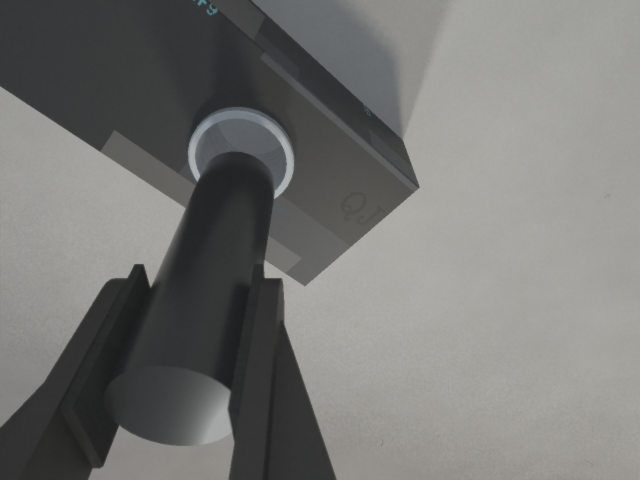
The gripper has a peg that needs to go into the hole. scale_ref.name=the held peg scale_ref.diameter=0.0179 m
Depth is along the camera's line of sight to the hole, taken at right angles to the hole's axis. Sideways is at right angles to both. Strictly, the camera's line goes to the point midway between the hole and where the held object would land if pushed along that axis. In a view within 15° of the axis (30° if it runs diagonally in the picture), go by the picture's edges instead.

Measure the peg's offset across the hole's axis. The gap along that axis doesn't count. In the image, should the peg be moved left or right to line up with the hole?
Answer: Left
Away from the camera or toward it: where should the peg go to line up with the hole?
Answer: Toward it
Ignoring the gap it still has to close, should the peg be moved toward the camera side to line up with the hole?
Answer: Yes
